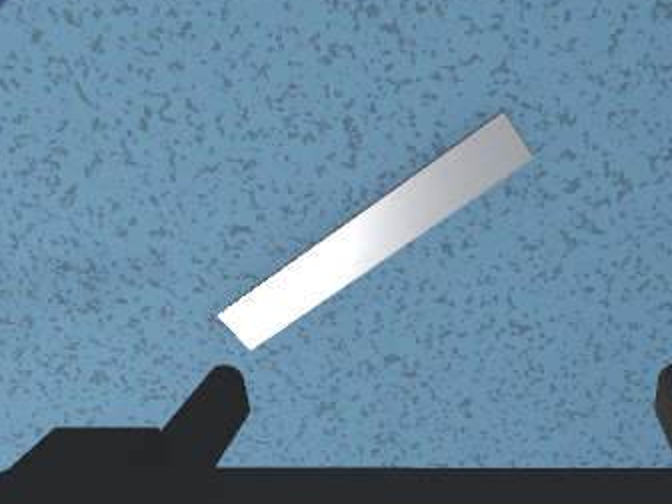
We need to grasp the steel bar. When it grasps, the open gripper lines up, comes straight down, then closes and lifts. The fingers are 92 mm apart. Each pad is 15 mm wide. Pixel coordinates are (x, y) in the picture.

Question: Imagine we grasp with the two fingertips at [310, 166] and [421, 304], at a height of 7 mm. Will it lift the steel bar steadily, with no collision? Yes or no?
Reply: Yes
